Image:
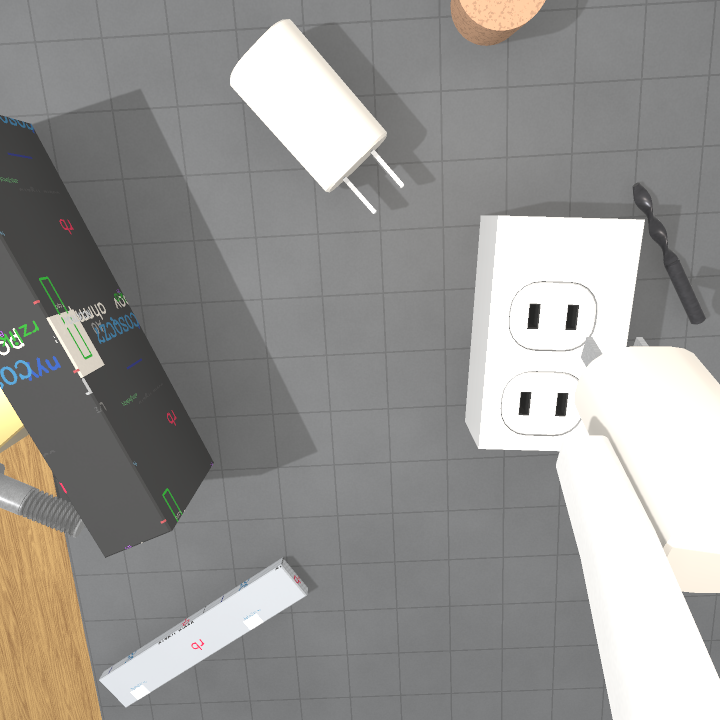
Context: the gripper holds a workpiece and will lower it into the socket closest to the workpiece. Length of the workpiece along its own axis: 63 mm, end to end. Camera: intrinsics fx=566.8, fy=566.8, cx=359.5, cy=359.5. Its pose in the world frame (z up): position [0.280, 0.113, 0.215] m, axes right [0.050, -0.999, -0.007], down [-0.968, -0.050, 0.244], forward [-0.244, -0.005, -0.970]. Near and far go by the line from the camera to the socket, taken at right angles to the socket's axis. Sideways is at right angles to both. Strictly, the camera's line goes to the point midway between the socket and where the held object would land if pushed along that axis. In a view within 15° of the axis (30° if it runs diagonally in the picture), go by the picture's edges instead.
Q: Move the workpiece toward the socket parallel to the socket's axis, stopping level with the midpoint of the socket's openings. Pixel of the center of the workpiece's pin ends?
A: (555, 317)
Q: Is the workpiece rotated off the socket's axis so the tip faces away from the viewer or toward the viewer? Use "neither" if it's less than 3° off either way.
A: Toward
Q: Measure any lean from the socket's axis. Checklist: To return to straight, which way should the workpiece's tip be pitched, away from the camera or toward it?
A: The tip should be pitched 11° away from the camera.
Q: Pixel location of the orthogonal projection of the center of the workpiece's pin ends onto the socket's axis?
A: (607, 345)
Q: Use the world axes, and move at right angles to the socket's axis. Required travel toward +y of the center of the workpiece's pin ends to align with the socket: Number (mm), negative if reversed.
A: 0.7
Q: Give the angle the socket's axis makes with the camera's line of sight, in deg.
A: 21°
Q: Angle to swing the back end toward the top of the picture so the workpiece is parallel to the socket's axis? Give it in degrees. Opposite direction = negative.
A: 19
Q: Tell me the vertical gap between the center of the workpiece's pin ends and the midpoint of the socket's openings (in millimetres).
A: 43.6 mm
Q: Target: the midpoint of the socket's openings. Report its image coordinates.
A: (553, 316)
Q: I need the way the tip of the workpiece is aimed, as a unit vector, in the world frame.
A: [0.36, 0.03, -0.93]
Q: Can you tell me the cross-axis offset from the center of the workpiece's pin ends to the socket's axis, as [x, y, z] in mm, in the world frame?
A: [0.2, 0.7, 0.0]
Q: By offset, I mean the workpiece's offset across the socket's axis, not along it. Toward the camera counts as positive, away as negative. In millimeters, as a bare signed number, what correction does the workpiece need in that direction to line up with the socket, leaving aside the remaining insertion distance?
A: 0.7
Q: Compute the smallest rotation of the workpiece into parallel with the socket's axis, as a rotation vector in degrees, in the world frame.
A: [-2, 21, 0]
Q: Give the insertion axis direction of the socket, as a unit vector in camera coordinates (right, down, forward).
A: [0.01, -0.24, 0.97]
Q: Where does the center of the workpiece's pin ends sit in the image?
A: (610, 346)
